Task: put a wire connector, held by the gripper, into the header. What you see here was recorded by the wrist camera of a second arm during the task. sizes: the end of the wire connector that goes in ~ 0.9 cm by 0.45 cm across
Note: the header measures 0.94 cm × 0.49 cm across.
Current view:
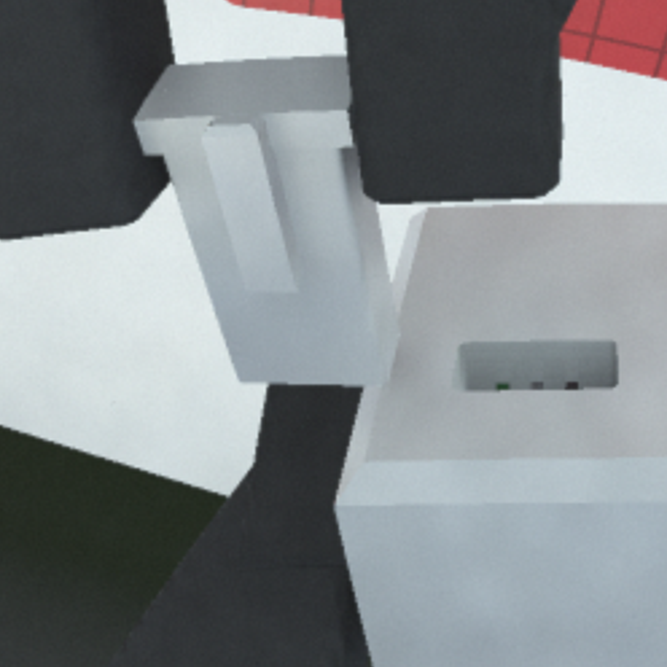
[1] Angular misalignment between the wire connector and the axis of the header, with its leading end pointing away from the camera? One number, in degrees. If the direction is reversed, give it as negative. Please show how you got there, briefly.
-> If it were straight, the wire connector would be seen about 57° from end-on
It's seen about 46° from end-on
Its back end leans 57 - 46 = 11° closer to the camera, so its leading end points farther from the camera
So: 11
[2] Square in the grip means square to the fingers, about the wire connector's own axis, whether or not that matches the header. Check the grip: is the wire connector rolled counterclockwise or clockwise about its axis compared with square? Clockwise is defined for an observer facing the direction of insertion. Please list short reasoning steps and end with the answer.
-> Across its leading end, its midline runs from (247, 358) to (395, 361)
Square in the fingers, that would run from (246, 362) to (395, 357)
So it's rolled about 4° clockwise
So: Clockwise
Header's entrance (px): (535, 364)
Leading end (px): (319, 359)
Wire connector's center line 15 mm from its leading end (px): (265, 147)
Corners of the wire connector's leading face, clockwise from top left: (257, 331), (402, 333), (387, 390), (237, 386)
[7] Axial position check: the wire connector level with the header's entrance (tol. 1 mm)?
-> Yes
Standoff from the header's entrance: 0.9 mm
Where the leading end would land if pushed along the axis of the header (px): (322, 371)
